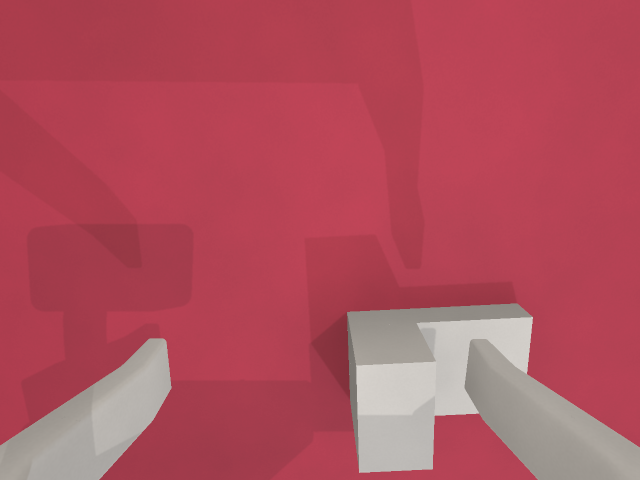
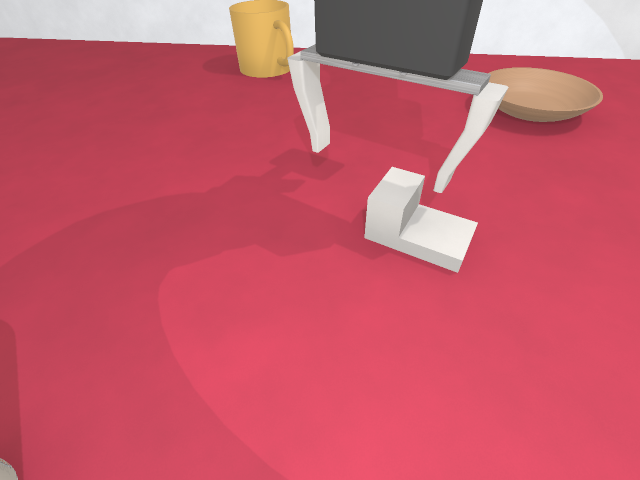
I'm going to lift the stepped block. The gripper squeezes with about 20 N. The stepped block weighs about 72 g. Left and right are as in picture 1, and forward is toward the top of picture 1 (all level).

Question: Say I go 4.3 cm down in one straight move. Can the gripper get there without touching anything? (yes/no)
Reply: no
